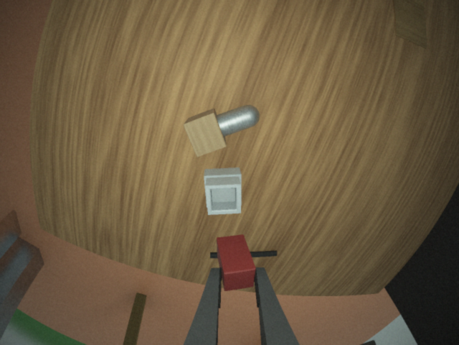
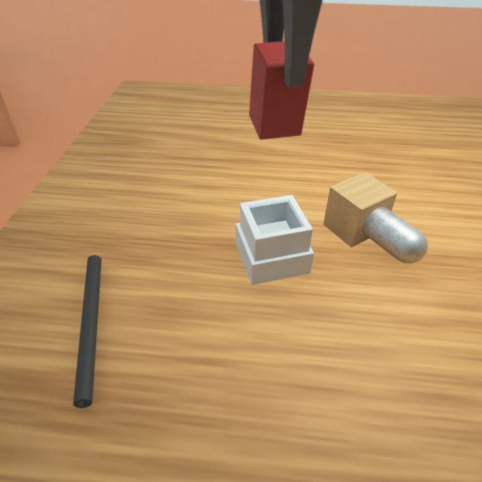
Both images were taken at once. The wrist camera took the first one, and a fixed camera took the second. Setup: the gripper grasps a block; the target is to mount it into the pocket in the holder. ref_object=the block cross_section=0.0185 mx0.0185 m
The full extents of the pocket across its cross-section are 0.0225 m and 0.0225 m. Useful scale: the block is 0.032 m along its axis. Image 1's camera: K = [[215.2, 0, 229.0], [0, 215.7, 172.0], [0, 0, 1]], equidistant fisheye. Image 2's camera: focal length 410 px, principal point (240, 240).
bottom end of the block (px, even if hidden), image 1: (229, 245)
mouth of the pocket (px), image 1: (223, 200)
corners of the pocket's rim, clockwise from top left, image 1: (210, 189), (236, 188), (236, 209), (212, 211)
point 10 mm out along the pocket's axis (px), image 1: (224, 206)
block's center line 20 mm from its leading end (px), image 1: (235, 266)
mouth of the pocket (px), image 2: (275, 215)
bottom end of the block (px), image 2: (274, 126)
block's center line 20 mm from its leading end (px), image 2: (279, 83)
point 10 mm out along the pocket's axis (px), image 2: (276, 200)
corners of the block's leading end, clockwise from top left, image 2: (250, 117), (287, 113), (299, 135), (260, 139)
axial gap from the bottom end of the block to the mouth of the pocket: 53.2 mm
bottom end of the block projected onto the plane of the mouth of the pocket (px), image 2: (268, 219)
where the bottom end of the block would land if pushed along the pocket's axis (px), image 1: (226, 204)

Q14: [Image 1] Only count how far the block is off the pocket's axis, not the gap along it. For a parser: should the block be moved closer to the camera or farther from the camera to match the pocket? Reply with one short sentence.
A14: It should be moved closer to the camera.

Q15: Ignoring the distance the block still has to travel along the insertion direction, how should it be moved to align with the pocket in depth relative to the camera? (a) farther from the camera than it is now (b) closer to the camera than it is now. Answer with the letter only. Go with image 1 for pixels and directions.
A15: b

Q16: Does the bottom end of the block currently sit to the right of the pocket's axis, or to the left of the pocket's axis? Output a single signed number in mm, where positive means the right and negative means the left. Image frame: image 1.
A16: 2.2

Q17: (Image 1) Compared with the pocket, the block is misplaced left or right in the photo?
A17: Right

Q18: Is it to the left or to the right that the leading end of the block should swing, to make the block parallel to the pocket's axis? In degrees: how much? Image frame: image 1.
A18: right, 7.1°

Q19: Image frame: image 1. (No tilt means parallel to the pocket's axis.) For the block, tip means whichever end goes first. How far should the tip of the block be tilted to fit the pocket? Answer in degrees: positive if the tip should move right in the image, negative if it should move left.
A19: +7.1°

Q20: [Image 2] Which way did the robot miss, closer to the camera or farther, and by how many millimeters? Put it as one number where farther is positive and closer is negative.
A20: -3.7 mm

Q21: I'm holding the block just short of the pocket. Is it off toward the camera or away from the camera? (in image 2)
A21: It's off toward the camera.

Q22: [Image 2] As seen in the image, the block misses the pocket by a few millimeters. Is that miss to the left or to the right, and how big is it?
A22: To the left, 3.4 mm

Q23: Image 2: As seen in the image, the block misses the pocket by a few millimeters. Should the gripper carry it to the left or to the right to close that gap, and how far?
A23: To the right, 3.4 mm
